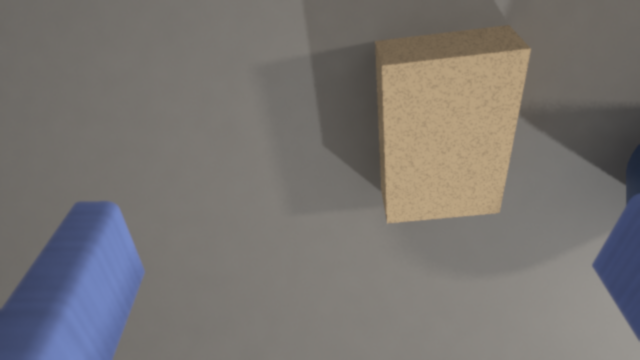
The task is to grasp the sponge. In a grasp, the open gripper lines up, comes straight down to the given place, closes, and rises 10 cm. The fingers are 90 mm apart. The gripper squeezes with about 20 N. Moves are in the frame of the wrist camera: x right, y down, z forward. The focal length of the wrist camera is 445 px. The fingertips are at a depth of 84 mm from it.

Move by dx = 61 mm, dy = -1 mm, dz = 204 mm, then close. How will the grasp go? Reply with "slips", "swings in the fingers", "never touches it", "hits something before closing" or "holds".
holds

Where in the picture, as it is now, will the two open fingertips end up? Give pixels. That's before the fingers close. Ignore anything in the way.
[359, 195] and [498, 193]

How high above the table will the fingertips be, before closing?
8 mm
